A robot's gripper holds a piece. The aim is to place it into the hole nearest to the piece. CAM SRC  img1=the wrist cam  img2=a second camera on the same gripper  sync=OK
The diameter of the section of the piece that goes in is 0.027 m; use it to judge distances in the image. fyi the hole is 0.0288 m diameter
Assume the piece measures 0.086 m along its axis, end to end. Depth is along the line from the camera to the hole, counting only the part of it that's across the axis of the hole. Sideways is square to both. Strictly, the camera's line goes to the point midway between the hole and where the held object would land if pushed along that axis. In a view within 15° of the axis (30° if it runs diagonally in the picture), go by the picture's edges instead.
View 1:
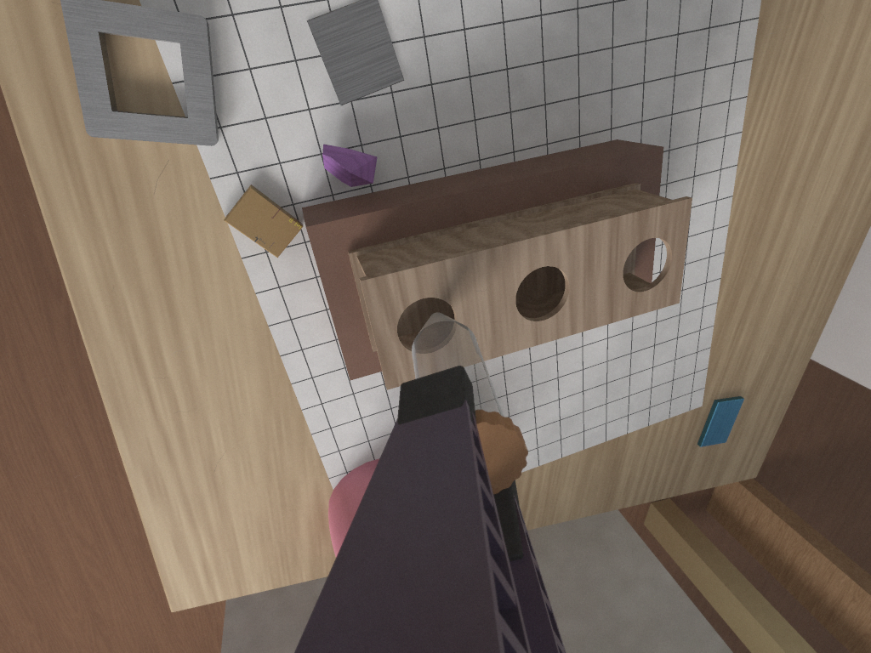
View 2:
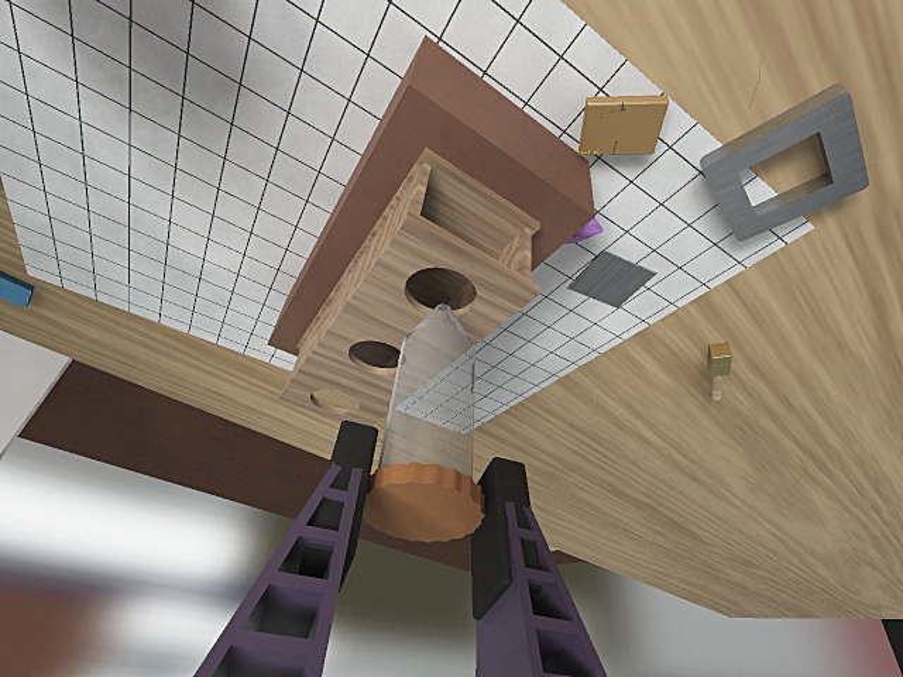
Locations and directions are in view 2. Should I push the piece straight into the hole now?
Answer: No. Tilt the piece's back end 10.6° away from the camera, pivoting on its leading end. Shift the piece 0.20 cm left and 0.57 cm towards the camera. Then push it straight in.

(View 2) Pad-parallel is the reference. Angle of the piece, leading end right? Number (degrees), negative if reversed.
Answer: 0.0
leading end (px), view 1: [437, 318]
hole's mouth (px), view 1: [427, 326]
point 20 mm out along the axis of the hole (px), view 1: [440, 346]
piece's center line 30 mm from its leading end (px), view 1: [446, 357]
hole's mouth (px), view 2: [440, 294]
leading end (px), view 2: [443, 310]
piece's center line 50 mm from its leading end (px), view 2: [432, 409]
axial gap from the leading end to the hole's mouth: 0.33 cm
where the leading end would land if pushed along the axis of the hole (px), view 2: [444, 304]
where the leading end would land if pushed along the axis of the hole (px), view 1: [435, 315]
